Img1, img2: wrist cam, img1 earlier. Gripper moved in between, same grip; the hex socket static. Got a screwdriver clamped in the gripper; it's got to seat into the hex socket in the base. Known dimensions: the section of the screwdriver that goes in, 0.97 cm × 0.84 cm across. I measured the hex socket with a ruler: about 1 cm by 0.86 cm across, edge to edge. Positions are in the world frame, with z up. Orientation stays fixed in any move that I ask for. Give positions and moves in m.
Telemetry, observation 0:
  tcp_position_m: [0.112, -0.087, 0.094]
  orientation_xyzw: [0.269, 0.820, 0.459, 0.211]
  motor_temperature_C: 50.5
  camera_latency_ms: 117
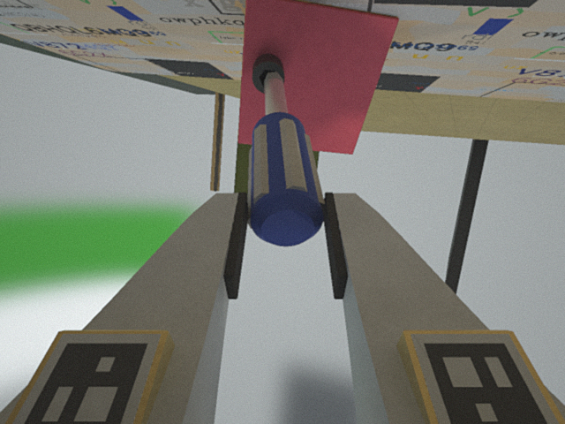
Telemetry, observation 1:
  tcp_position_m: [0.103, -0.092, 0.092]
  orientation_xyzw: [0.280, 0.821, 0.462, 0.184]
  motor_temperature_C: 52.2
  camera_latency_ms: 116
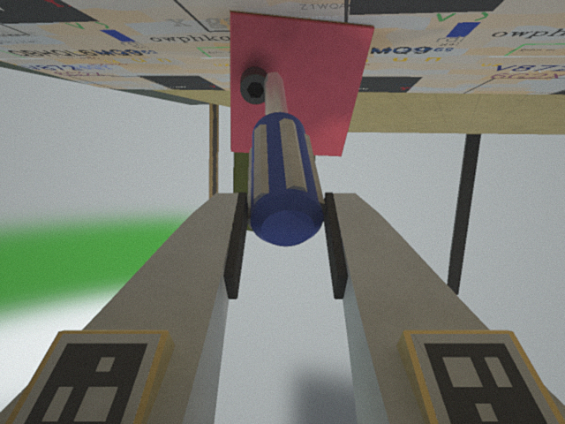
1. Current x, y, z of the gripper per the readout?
[0.103, -0.092, 0.092]

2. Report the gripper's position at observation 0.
[0.112, -0.087, 0.094]

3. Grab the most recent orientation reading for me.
[0.280, 0.821, 0.462, 0.184]
